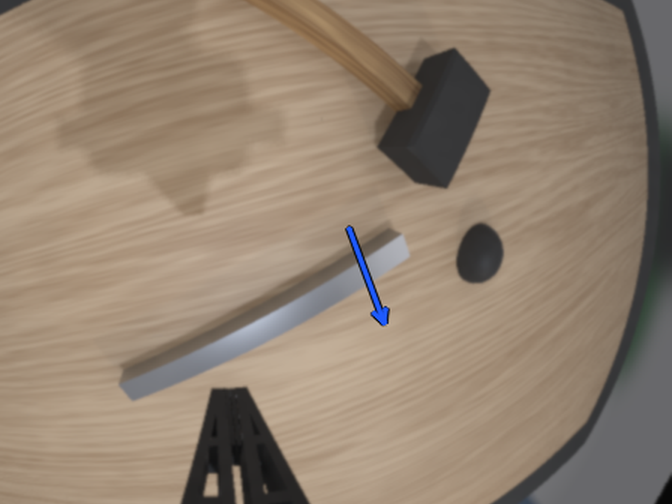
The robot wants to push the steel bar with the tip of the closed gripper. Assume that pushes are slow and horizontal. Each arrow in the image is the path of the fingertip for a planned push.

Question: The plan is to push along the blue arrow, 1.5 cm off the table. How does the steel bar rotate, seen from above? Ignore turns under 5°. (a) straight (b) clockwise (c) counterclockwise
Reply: b
